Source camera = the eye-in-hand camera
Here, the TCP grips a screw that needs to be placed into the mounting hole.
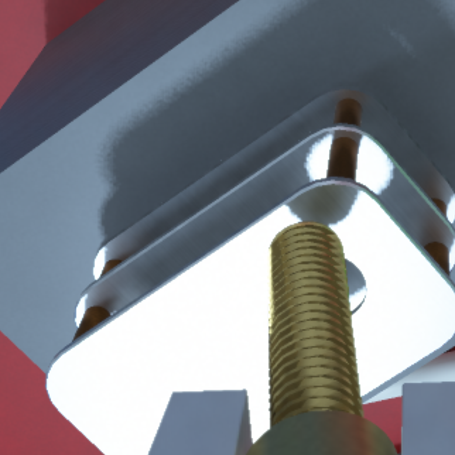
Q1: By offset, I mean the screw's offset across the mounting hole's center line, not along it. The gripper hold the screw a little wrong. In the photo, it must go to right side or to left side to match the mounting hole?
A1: Right side
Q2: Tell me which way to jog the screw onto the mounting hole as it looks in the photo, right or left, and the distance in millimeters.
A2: Right, 3.9 millimeters
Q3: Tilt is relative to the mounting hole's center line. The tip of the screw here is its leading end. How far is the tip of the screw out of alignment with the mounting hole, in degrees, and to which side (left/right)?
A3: 6.8 degrees, left
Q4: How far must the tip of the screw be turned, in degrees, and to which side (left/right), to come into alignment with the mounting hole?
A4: 6.8 degrees, right
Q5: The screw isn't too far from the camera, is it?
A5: No, it isn't.
